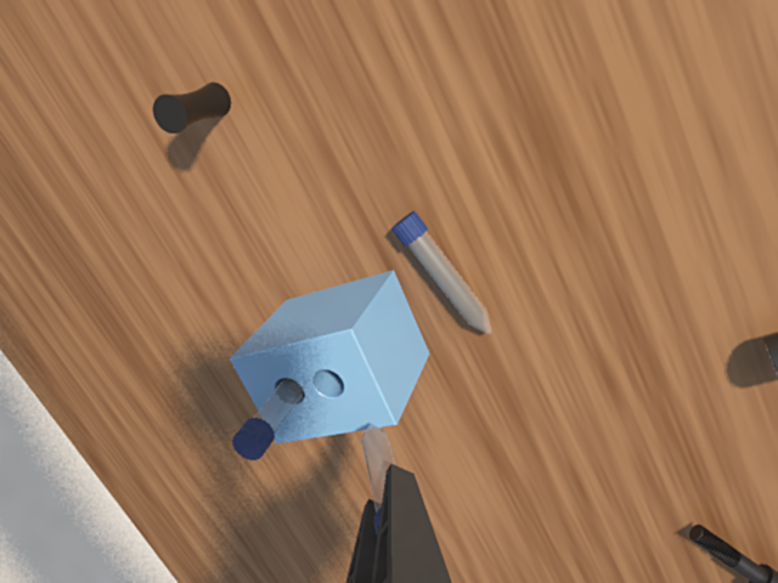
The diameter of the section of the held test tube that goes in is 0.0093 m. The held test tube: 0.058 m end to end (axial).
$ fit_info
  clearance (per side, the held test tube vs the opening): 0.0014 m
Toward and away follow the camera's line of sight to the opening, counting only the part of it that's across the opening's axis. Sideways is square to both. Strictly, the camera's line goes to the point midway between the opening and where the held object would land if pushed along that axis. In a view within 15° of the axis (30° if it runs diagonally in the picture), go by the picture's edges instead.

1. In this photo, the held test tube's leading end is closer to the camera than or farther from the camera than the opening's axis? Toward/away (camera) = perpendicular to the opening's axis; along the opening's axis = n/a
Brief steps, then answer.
Tip at (371, 426), opening at (328, 384)
Gap along the axis ≈ 4.1 mm
Pushed straight in, it lands at (375, 419)
Its miss has a component of 6.5 px farther from the camera
Scale that way ≈ 2.04 px/mm
Offset = 6.5 / 2.04 = 3.2 mm
So: Farther
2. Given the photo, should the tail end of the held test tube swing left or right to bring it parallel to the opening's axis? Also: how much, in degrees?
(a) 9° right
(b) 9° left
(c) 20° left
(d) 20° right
c
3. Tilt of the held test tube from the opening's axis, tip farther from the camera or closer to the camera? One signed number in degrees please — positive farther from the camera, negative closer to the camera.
19
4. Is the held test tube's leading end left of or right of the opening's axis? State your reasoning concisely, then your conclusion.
Tip at (371, 426), opening at (328, 384)
Gap along the axis ≈ 4.1 mm
Pushed straight in, it lands at (375, 419)
Its miss has a component of 58.6 px right
Scale that way ≈ 2.71 px/mm
Offset = 58.6 / 2.71 = 21.6 mm
So: Right
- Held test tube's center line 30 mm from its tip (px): (383, 477)
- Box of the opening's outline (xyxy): [313, 370, 343, 397]
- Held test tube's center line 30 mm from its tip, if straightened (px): (342, 484)
